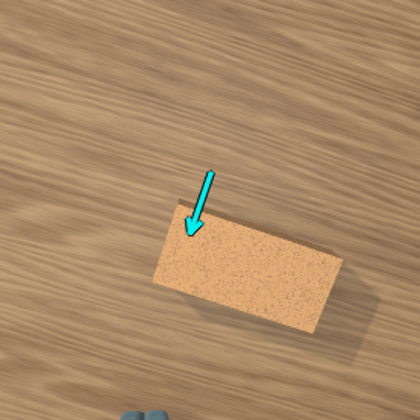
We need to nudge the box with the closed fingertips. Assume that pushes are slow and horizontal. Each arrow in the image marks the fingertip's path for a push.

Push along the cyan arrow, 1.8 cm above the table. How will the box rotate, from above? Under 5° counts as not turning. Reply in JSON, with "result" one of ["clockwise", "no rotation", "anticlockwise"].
{"result": "anticlockwise"}
